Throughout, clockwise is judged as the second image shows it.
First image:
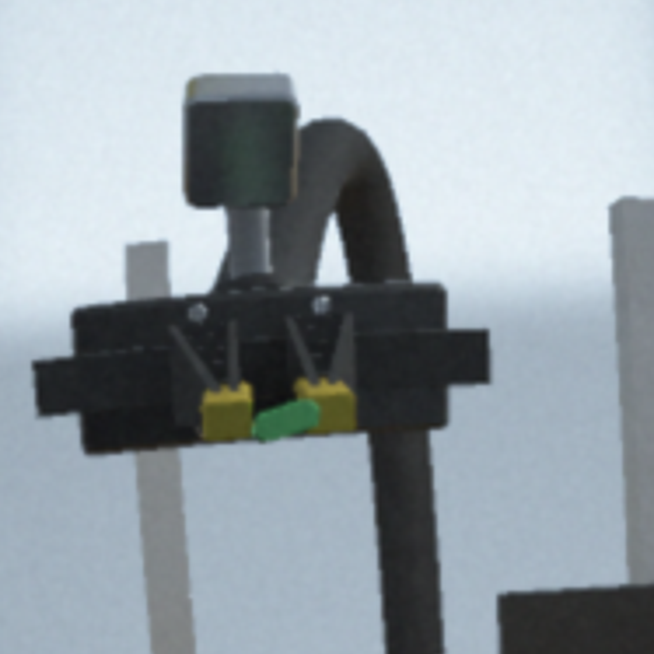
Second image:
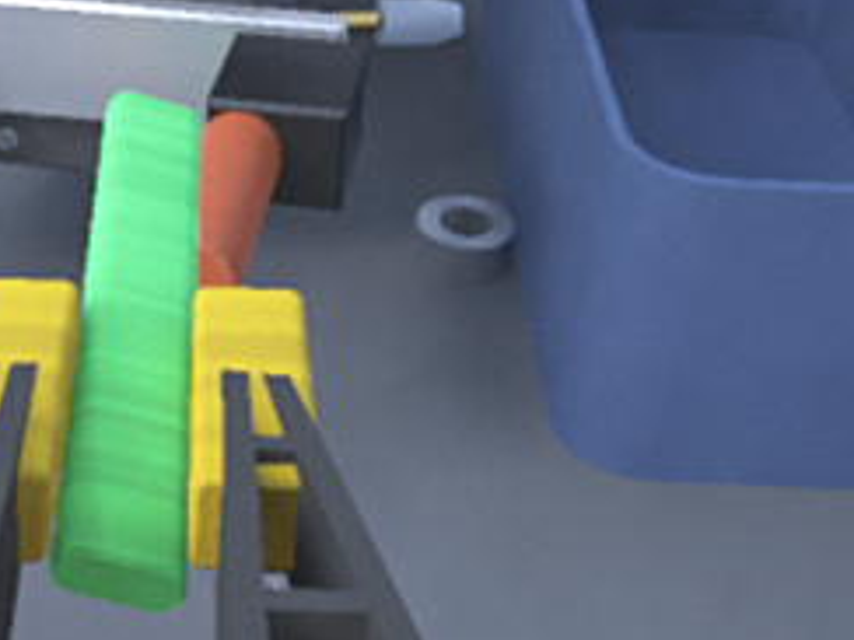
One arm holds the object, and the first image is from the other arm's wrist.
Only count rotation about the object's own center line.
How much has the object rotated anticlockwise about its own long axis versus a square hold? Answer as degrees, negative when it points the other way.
-15
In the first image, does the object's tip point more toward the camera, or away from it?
toward
